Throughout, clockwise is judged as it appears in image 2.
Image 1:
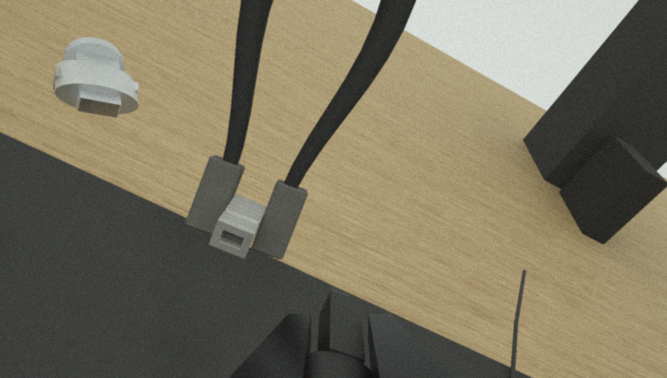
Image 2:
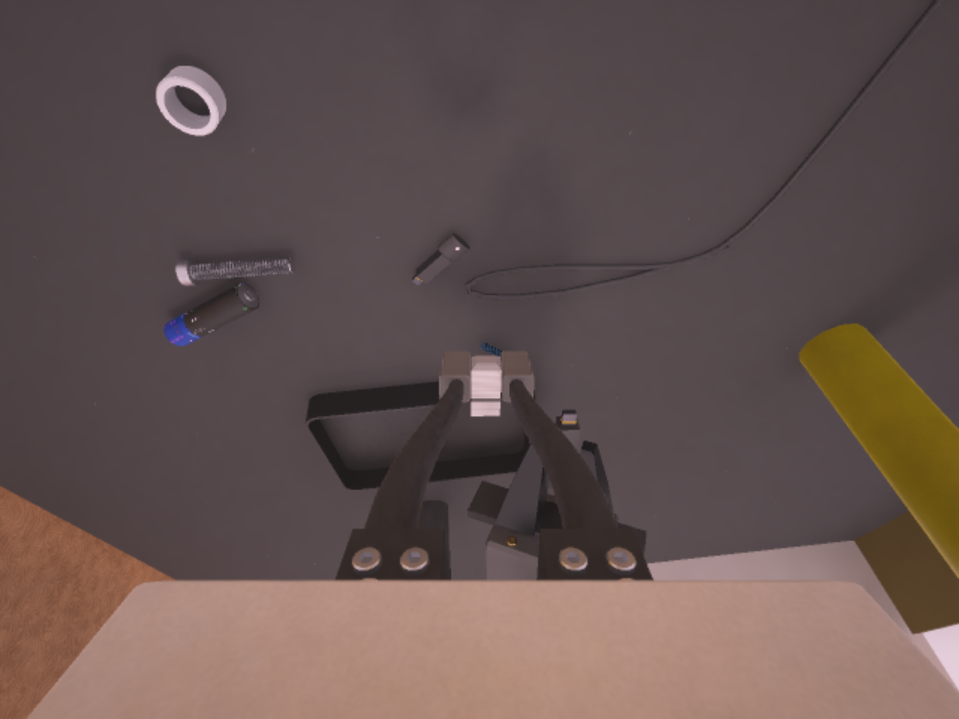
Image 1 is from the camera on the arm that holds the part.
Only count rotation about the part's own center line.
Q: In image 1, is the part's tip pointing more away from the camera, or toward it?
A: away
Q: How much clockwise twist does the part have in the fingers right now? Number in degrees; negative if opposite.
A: -23
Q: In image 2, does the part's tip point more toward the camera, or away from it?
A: toward
